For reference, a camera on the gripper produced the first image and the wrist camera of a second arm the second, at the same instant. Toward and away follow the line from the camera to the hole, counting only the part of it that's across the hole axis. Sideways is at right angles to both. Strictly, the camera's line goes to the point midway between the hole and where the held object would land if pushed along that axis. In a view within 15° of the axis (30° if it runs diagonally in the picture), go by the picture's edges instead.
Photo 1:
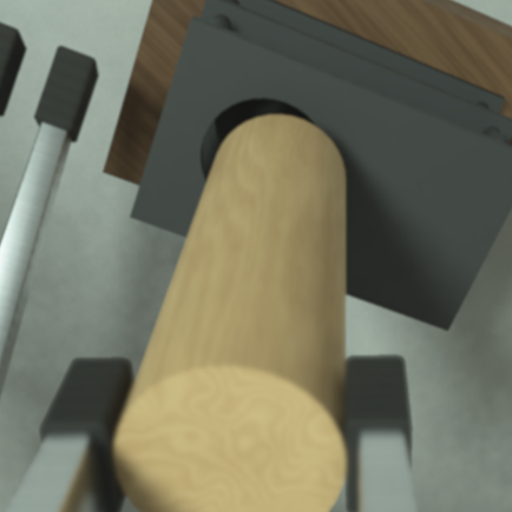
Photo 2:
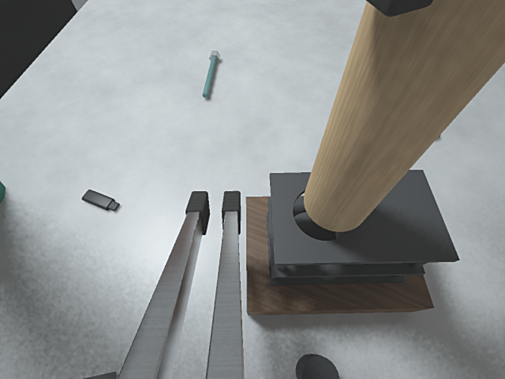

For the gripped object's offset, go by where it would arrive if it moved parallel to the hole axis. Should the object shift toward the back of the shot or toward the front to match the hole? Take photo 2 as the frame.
Toward the front

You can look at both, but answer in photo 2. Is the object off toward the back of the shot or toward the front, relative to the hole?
Toward the back

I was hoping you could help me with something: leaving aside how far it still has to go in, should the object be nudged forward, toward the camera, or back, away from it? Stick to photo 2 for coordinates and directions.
forward

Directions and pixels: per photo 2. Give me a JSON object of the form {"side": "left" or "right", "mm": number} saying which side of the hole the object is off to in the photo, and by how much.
{"side": "right", "mm": 3.1}
